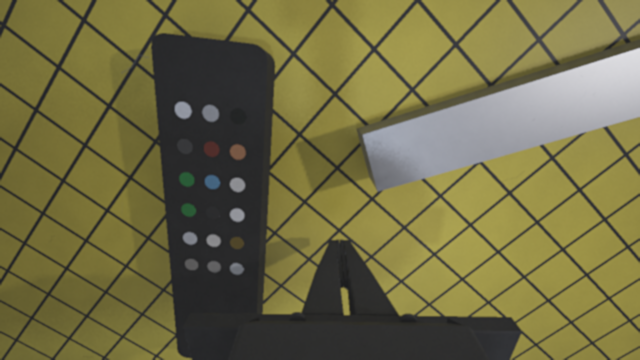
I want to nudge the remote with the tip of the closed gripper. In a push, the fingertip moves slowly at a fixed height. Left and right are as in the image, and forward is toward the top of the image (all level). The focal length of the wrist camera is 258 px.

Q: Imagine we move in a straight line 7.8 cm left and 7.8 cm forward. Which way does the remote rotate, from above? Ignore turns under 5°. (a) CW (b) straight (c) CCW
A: c

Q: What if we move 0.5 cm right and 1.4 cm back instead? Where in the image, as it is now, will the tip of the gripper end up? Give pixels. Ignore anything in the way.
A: (348, 264)

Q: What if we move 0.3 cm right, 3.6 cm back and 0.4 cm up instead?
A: (343, 302)
